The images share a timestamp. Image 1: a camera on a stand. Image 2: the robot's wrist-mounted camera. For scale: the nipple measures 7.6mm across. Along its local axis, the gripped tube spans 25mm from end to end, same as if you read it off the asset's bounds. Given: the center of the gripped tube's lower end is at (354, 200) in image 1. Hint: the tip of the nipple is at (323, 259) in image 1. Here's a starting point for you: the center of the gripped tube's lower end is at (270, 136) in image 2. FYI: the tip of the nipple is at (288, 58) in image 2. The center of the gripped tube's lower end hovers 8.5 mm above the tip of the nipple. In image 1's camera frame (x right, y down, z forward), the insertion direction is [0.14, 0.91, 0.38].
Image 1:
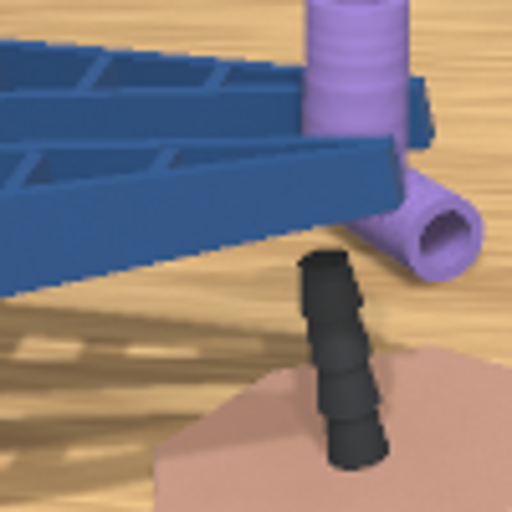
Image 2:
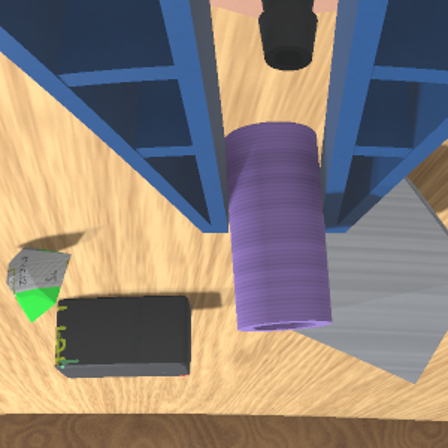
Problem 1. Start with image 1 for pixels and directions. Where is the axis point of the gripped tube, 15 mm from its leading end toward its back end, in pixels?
(356, 77)
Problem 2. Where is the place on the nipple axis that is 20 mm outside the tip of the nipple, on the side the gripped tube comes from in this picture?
(294, 103)
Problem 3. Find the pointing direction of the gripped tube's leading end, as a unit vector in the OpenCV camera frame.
[-0.03, 0.94, 0.34]
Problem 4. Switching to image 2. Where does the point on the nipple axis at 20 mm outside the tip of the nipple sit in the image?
(289, 197)
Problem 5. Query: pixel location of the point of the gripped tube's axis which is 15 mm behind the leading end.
(278, 247)
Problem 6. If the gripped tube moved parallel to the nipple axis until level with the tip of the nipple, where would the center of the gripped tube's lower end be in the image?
(270, 82)
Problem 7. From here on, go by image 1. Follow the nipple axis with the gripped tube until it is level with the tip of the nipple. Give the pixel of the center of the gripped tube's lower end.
(366, 266)
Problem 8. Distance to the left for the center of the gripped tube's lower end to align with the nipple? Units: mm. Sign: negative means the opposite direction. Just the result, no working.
5
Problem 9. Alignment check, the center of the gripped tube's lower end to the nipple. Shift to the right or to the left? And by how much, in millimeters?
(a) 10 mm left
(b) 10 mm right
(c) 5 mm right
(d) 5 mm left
d
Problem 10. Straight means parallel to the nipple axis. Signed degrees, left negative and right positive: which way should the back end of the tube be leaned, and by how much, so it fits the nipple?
-10°
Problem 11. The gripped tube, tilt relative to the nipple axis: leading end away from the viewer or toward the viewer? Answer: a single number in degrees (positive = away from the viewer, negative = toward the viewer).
-1
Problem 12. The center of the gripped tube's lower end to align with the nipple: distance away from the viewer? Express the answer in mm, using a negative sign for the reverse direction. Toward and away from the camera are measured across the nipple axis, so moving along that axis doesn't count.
4
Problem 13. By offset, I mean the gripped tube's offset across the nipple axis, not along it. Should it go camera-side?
No.
